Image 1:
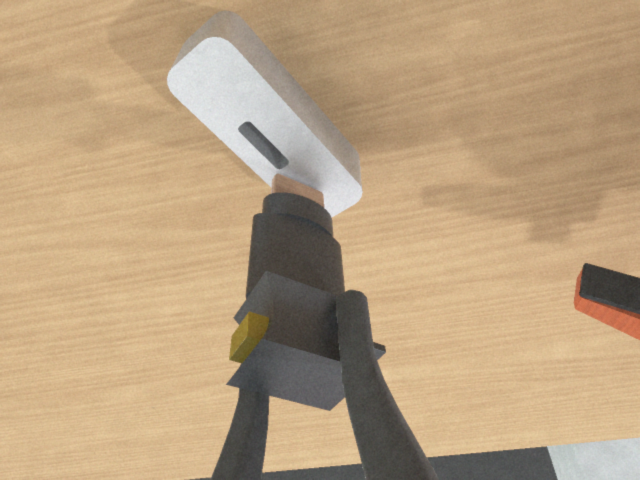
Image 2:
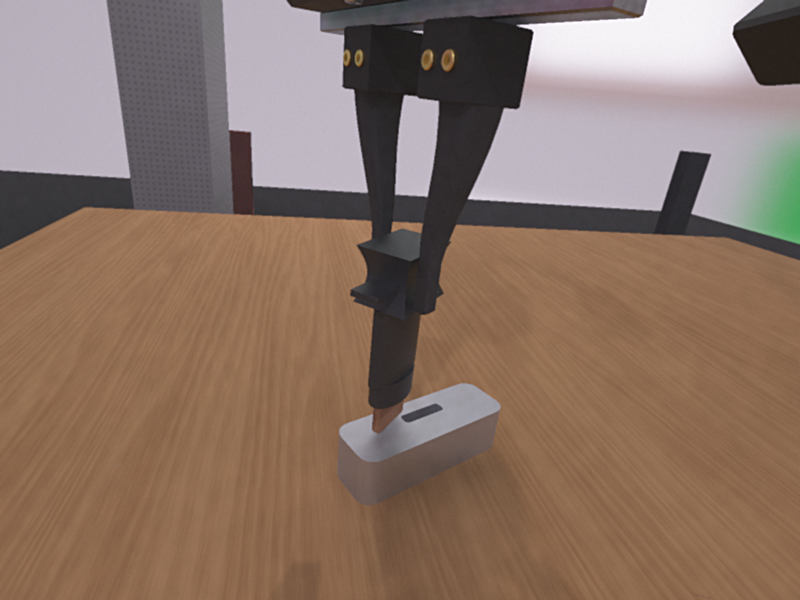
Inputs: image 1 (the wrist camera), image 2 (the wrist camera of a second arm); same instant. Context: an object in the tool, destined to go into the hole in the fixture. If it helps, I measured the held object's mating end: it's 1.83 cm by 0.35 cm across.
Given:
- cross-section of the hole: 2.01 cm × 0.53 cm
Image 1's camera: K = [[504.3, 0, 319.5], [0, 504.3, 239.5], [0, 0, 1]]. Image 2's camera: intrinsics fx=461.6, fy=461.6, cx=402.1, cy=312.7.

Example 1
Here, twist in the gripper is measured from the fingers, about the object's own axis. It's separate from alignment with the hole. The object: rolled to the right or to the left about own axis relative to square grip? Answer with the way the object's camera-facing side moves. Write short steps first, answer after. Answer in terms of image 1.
Across its tip, its midline runs from (274, 176) to (320, 196)
Square in the fingers, that would run from (282, 168) to (312, 202)
So it's rolled about 26° to the left
Answer: left
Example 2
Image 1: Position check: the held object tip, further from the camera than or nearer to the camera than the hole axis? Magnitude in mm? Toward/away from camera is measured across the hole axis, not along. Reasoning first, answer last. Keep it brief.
Image 1: tip at (298, 186), hole at (264, 146)
Image 2: tip at (387, 420), hole at (422, 412)
Let g be the gap along the axis, d the offset away from image 1's camera, and s the offset to the right in image 1
s ≈ 12.4 mm
In image 1 it looks 10.9 mm out along the axis: 0.55 g + 0.83 d - 0.06 s = 10.9
In image 2 it looks -4.9 mm out along the axis: 0.82 g + 0.03 d - 0.57 s = -4.9
Solving: g = 2.2 mm, d = 12.6 mm
Answer: further, 12.6 mm
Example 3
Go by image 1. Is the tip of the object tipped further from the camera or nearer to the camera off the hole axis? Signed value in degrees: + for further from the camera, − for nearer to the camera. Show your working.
Tip at (298, 186)
50 mm back along its center line: (298, 301)
If it were straight, that would be at (289, 302)
The difference has a component of 1.3 px nearer to the camera
At about 2.48 px/mm, that's 1.3 / 2.48 = 0.5 mm
Its back end leans asin(0.5 / 50) = 1° that way, so its tip points further from the camera
Answer: +1
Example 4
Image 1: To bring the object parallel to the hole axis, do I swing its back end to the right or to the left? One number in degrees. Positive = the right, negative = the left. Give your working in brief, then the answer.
Tip at (298, 186)
50 mm back along its center line: (298, 301)
If it were straight, that would be at (289, 302)
The difference has a component of 8.6 px to the right
At about 3.83 px/mm, that's 8.6 / 3.83 = 2.2 mm
Its back end leans asin(2.2 / 50) = 3° that way, so its tip points to the left
Answer: -3
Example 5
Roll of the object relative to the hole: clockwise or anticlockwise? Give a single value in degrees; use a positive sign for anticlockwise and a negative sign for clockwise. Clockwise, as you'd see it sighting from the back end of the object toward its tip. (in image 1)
+22
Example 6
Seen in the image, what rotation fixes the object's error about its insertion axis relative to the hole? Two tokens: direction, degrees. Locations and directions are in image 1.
clockwise 22
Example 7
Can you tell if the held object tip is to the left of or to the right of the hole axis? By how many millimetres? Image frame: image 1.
right, 12.4 mm
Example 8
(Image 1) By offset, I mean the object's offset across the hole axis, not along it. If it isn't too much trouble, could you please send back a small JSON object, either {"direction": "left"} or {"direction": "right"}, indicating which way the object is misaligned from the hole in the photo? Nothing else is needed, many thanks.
{"direction": "right"}
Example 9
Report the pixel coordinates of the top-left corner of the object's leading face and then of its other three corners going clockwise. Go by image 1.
(276, 172), (323, 192), (318, 199), (272, 180)
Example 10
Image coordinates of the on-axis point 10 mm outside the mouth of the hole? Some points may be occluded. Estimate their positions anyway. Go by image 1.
(261, 164)
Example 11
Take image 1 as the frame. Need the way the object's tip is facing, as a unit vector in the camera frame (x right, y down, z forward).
[-0.04, -0.68, 0.73]
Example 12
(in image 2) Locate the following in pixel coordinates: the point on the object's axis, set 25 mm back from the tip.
(393, 366)
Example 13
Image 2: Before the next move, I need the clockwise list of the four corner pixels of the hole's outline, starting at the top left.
(399, 416), (436, 402), (444, 409), (407, 423)
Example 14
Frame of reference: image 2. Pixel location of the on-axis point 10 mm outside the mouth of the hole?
(425, 392)
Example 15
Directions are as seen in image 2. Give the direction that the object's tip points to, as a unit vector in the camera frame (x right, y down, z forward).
[-0.10, 0.89, 0.44]
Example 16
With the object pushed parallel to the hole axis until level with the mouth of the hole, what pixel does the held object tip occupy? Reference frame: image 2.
(387, 425)
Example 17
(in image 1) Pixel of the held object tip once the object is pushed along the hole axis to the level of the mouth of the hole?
(298, 182)
